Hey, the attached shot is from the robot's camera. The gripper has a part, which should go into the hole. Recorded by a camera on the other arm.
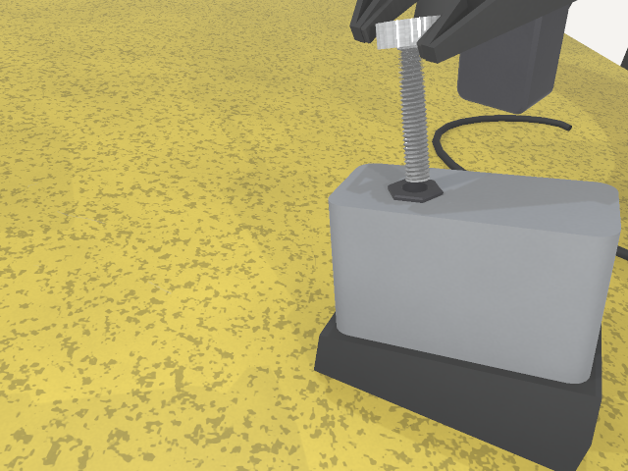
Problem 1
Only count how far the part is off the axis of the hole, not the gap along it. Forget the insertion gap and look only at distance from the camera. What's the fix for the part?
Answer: Move it toward the camera.
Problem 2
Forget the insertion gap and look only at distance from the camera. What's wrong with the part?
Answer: Too far from the camera.
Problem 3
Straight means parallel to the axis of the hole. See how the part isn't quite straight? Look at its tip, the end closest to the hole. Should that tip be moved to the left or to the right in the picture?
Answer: Left
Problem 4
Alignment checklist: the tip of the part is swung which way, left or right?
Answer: right
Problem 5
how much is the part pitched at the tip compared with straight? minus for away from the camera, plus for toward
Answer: +9°
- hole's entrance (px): (414, 187)
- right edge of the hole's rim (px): (428, 187)
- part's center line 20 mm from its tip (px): (412, 93)
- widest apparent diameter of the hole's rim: 27 px
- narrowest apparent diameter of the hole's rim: 11 px
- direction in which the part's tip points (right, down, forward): [0.12, 0.94, 0.32]
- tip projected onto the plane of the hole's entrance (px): (417, 185)
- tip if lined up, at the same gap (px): (415, 181)
